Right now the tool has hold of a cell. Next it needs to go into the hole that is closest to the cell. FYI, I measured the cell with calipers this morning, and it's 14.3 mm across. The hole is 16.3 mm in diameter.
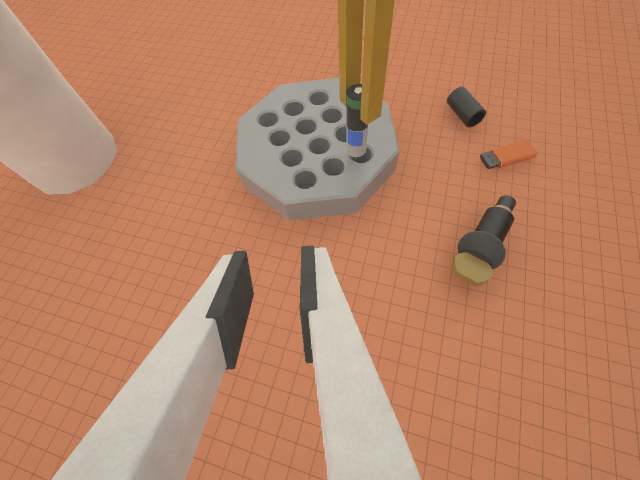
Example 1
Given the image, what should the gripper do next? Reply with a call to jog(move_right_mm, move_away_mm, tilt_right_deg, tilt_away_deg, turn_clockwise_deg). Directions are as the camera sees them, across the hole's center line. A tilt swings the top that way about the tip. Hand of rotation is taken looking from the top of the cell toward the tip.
jog(3.7, 3.0, 0, 0, 0)
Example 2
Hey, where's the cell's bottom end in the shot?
(356, 149)
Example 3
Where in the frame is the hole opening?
(361, 152)
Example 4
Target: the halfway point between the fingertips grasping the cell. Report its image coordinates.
(359, 110)
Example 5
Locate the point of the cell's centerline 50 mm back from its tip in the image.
(358, 91)
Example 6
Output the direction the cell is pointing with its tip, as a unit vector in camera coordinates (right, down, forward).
[0.07, 0.45, 0.89]
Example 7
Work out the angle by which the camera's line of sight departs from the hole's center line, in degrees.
41 deg
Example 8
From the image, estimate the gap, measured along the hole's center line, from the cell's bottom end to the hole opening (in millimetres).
6.6 mm
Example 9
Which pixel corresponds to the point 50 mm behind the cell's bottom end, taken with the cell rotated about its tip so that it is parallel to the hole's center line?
(358, 91)
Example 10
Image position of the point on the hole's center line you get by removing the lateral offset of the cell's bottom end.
(361, 146)
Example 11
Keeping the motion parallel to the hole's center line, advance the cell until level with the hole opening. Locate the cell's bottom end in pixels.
(355, 156)
